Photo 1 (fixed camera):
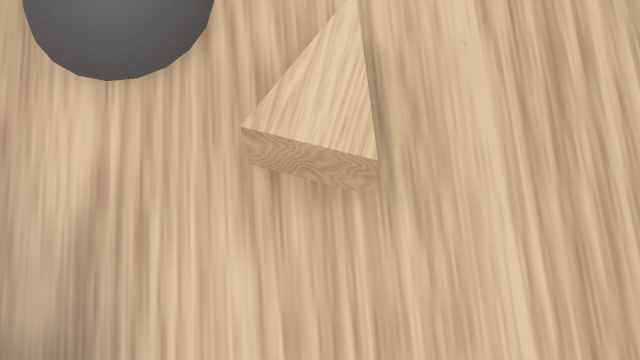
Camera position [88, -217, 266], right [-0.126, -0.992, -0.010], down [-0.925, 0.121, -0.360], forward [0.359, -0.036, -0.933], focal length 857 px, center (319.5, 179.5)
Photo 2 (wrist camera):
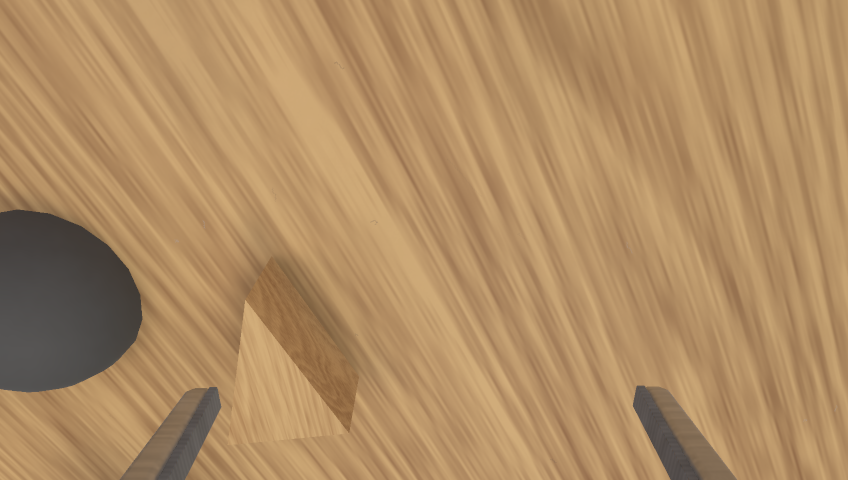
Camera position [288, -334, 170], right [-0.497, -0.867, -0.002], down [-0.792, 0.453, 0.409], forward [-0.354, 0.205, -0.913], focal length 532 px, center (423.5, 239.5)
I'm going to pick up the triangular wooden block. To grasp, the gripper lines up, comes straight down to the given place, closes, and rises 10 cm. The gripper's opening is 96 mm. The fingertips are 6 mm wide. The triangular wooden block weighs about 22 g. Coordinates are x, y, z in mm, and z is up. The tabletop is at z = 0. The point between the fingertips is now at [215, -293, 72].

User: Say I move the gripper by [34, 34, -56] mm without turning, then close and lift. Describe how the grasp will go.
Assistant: The fingers miss it, and close on air.

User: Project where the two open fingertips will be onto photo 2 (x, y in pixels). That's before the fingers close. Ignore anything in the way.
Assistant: [130, 244] and [431, 243]

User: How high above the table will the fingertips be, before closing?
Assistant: 17 mm
